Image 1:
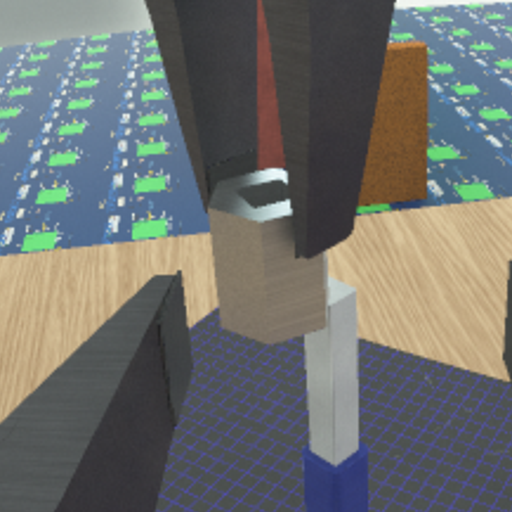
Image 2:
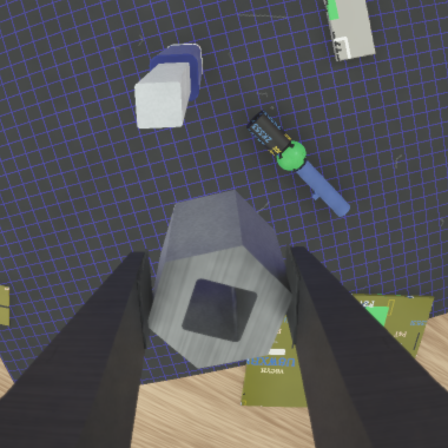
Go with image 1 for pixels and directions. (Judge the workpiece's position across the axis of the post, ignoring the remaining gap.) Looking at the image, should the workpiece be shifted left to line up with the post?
No
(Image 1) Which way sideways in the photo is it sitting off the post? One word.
left
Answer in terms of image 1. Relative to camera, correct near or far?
Far
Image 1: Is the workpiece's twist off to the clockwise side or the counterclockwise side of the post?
clockwise
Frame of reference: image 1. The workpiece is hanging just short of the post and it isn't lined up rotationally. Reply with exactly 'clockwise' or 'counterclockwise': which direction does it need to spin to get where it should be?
counterclockwise
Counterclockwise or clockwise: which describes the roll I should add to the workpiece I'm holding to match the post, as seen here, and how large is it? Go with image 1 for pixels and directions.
Counterclockwise, 18°.
